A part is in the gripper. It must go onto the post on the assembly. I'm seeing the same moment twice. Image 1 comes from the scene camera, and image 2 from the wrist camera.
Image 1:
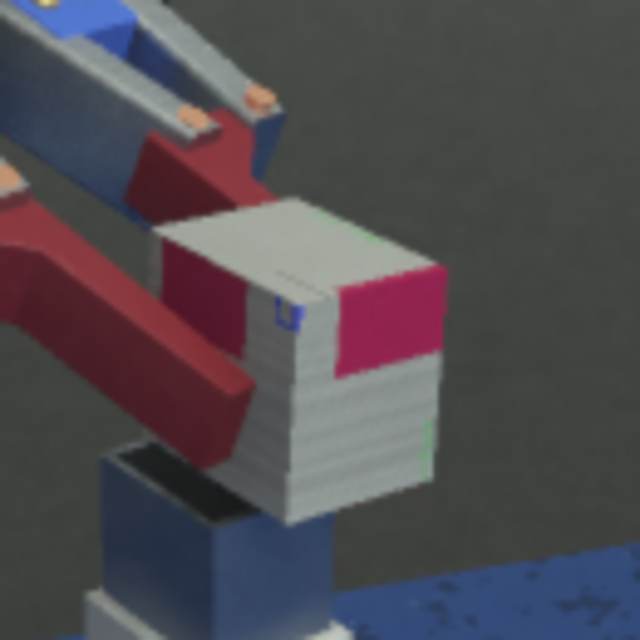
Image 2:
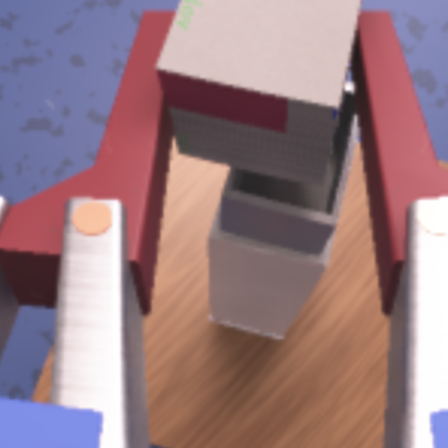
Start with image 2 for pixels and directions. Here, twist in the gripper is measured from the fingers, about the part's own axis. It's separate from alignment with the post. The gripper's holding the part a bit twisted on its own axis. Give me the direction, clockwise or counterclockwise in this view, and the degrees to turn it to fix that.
Counterclockwise, 14°
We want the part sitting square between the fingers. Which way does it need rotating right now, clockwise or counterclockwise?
It needs rotating counterclockwise, by 14°.
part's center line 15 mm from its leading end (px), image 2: (273, 43)
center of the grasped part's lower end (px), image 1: (285, 458)
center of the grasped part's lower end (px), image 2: (272, 89)
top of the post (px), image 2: (297, 140)
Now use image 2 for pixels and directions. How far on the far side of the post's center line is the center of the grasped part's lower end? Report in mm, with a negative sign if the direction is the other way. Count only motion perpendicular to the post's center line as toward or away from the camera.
7.3
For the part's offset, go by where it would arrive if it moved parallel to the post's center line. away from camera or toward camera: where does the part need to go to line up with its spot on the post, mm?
toward camera, 7.3 mm
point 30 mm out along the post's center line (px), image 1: (212, 256)
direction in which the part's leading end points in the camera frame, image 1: [-0.06, 0.96, 0.27]
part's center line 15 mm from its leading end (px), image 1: (291, 351)
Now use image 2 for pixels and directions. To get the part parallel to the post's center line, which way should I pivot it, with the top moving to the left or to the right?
right
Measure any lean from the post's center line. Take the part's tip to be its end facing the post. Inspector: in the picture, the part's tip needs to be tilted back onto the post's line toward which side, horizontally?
Left
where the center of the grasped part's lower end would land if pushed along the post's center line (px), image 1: (285, 475)
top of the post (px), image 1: (215, 469)
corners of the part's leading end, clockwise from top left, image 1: (142, 436), (284, 398), (432, 481), (286, 527)
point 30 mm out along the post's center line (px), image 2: (320, 52)
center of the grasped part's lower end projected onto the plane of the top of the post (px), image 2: (271, 95)
